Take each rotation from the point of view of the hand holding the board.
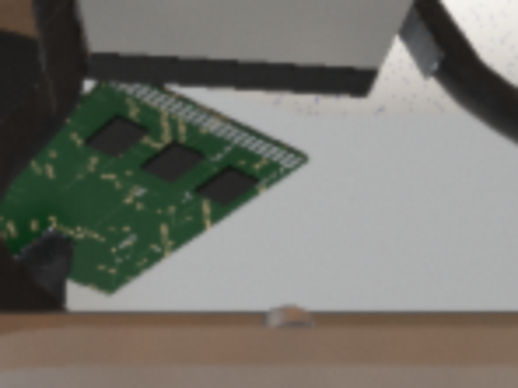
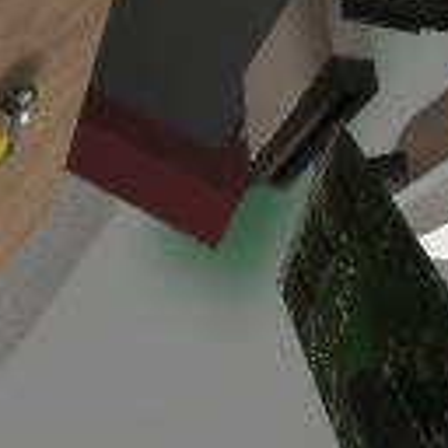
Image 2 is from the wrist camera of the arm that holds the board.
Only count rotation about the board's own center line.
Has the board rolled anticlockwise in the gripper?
No
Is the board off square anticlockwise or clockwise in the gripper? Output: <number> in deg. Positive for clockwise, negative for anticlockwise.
9.0
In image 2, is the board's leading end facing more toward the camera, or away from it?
Away
